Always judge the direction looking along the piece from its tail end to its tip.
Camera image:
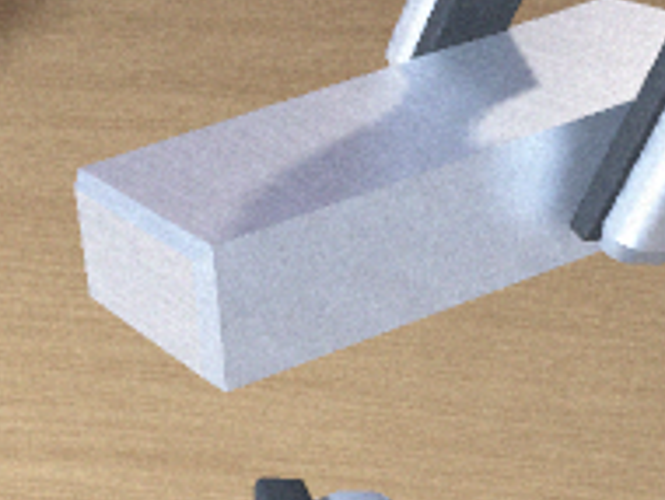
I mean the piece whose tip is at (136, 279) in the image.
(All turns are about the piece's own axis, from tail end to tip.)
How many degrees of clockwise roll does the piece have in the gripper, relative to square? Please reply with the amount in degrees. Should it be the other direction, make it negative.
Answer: 12.3
